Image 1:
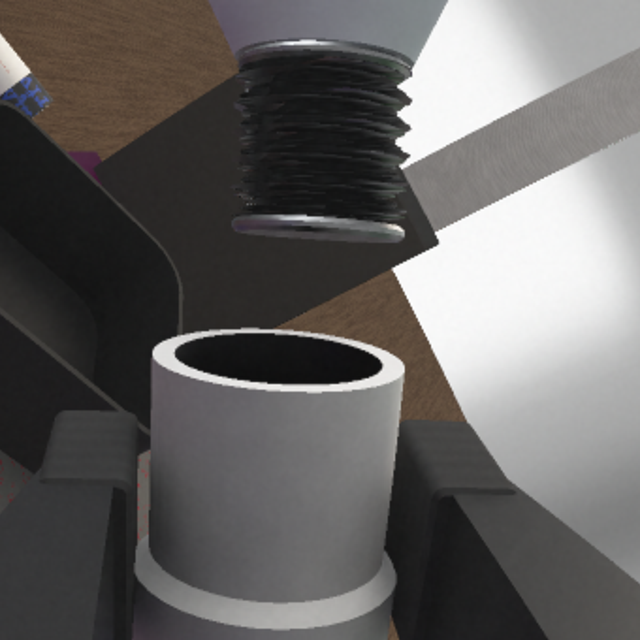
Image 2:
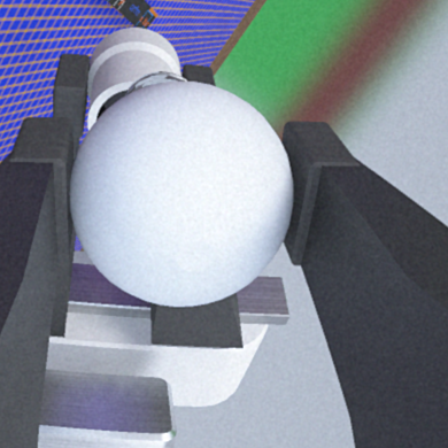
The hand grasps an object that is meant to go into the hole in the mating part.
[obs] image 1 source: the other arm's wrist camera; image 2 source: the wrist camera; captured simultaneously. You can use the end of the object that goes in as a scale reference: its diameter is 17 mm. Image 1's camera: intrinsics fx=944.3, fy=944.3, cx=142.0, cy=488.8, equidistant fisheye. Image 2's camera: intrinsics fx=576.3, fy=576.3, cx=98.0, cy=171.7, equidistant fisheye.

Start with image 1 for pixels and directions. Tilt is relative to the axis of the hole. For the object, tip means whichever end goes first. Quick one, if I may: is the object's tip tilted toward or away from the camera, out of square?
Toward
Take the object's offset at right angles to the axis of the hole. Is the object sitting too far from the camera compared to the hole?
Yes
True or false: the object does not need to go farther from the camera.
True
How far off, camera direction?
10.1 mm too far from the camera.
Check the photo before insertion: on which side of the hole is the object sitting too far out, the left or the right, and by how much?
The right, 2.9 mm
